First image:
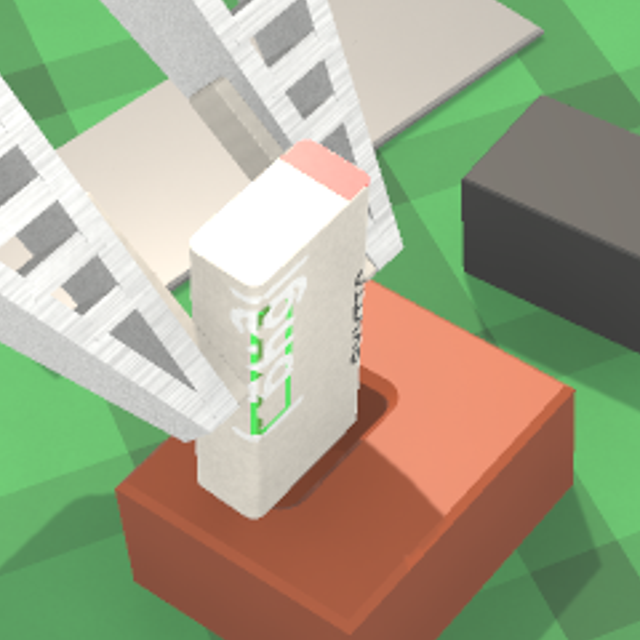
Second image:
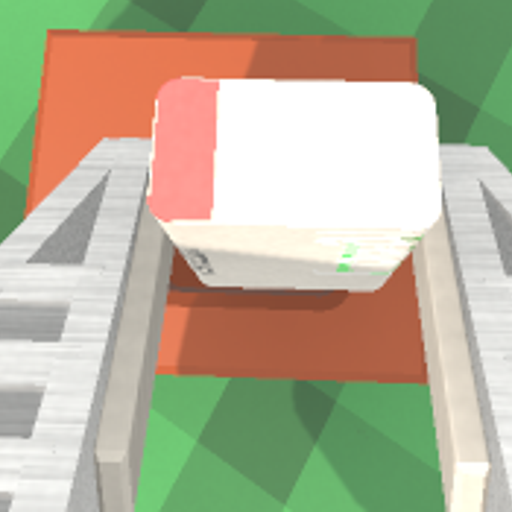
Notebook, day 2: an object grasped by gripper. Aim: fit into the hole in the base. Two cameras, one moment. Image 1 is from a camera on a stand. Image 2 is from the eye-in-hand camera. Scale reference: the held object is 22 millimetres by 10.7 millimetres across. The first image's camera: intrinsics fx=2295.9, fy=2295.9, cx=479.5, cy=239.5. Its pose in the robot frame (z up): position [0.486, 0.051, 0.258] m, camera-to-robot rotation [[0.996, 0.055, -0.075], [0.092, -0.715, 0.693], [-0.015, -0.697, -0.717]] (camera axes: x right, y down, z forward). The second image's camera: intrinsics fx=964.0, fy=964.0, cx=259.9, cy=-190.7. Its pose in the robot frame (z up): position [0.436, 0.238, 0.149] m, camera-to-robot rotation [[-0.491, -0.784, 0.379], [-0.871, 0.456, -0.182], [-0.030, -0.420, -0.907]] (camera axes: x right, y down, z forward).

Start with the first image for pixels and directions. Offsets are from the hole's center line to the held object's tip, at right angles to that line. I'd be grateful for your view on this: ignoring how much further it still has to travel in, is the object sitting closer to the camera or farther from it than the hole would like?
closer

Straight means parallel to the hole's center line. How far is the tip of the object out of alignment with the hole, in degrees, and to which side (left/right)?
4 degrees, left

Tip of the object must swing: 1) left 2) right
2

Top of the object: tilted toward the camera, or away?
Toward

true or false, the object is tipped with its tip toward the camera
false

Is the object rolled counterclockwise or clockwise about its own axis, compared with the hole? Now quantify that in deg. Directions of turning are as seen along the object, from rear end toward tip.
0°

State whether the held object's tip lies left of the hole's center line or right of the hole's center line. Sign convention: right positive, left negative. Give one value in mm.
-3.9
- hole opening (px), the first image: x=305, y=429
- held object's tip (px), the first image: x=277, y=447
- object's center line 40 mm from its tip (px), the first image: x=280, y=252
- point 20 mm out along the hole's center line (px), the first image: x=294, y=328
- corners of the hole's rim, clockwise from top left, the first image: x=213, y=464, x=325, y=355, x=395, y=394, x=284, y=506
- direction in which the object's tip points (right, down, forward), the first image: [-0.07, 0.64, 0.76]
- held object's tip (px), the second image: x=291, y=238
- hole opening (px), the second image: x=244, y=238
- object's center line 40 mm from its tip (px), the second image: x=294, y=170
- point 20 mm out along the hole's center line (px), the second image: x=235, y=235
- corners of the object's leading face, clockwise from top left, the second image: x=201, y=188, x=382, y=192, x=386, y=291, x=196, y=286
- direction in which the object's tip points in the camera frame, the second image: [0.02, 0.52, 0.85]
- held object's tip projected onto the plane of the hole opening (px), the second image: x=291, y=238
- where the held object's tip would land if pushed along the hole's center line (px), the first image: x=279, y=456

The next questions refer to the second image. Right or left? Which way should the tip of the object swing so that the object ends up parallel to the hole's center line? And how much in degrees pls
0°
